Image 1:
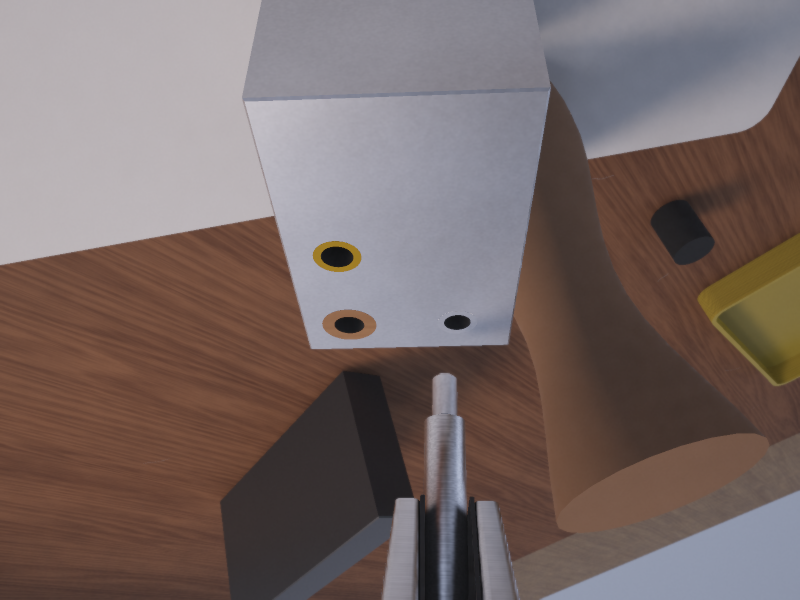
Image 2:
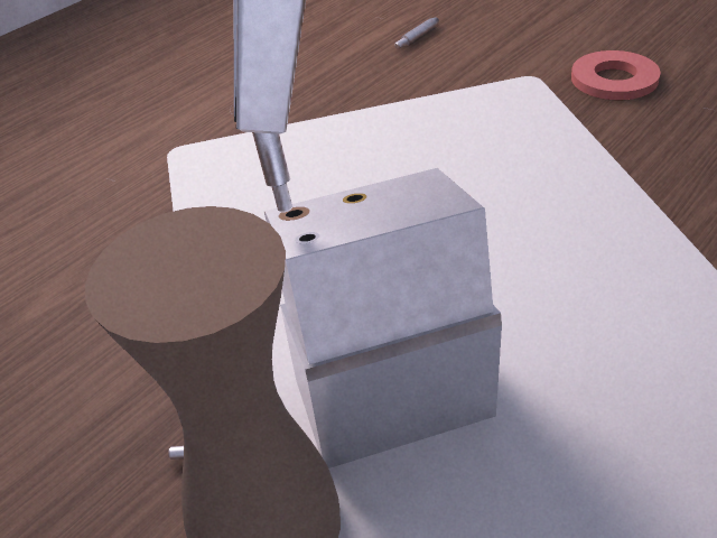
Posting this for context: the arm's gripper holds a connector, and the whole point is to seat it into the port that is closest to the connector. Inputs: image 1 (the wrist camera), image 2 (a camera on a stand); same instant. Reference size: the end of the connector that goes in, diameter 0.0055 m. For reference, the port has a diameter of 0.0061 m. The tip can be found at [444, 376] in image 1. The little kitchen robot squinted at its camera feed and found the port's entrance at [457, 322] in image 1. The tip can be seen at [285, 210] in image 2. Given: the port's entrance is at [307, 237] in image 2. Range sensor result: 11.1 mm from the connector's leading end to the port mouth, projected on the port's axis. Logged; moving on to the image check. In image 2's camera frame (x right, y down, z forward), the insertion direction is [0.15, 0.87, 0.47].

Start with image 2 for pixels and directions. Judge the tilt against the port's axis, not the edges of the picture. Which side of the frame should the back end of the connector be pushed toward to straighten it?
Right

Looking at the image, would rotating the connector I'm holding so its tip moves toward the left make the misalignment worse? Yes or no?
No

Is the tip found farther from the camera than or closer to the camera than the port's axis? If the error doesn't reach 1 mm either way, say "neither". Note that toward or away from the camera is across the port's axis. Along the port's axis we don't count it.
Farther

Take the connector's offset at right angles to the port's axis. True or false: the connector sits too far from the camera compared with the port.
True

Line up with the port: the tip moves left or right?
Right

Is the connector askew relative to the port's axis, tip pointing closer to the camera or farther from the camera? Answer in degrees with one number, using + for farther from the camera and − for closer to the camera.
-2

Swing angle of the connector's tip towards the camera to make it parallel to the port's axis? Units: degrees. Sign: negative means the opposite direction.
-2

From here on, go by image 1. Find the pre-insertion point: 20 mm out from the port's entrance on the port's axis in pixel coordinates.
[462, 401]

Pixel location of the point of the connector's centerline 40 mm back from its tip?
[445, 562]

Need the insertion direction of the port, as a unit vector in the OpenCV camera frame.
[0.00, -0.81, 0.58]

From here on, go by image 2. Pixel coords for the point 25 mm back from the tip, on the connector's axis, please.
[268, 143]

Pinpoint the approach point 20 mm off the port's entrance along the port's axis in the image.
[296, 186]

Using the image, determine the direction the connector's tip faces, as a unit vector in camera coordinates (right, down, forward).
[0.20, 0.88, 0.44]

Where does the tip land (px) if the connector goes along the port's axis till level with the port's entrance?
[291, 238]

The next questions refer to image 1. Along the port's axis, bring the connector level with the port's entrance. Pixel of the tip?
[442, 335]

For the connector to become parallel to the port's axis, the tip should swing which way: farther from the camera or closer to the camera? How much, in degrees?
Farther, 2 degrees

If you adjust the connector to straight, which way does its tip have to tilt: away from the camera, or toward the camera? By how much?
Away from the camera, 2 degrees
